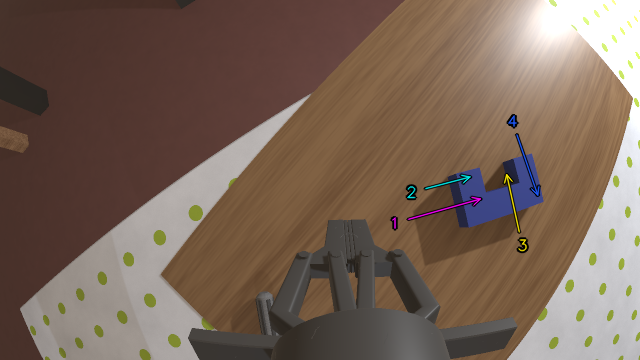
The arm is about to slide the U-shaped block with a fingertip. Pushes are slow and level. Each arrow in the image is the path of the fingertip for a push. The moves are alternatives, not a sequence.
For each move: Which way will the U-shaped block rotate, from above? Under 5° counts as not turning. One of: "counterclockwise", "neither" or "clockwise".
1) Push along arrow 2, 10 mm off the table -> clockwise
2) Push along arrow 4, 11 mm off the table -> clockwise
